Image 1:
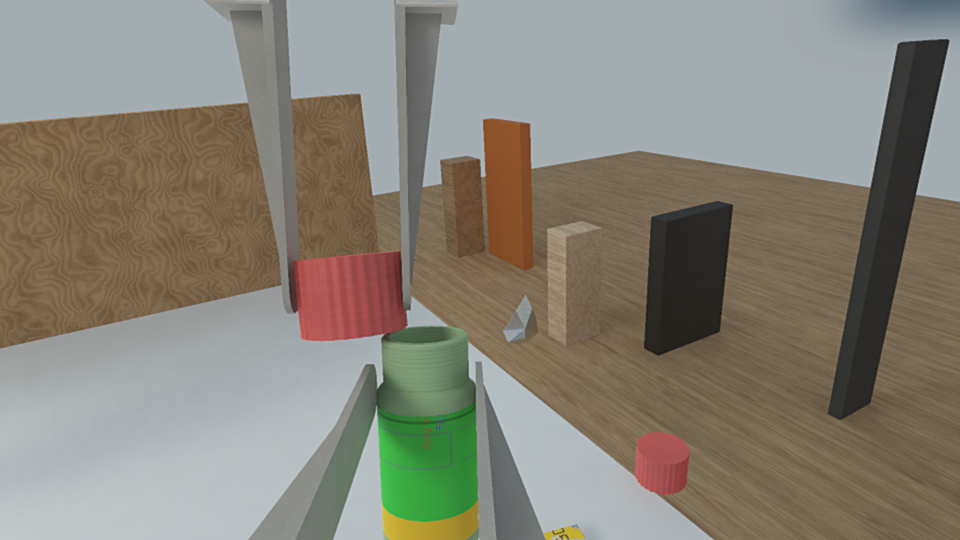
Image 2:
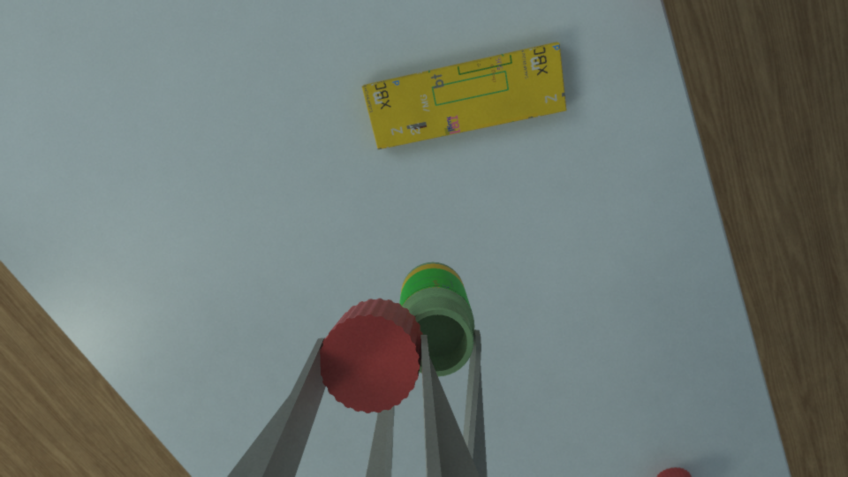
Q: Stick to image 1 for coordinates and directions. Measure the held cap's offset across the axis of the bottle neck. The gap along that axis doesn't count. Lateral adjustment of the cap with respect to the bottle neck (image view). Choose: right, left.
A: Right
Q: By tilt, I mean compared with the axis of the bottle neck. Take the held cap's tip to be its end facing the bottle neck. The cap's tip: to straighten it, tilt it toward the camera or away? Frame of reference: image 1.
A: Away, by 5°.
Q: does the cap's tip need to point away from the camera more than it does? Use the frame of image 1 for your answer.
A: yes
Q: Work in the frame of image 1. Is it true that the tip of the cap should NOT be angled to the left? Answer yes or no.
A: no
